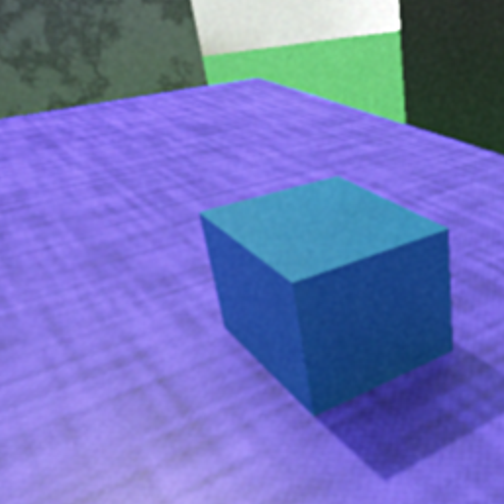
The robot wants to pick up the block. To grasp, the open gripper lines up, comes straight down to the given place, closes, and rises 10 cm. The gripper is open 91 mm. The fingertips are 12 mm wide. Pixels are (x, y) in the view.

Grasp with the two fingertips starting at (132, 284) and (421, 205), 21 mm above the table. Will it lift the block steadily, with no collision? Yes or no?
Yes
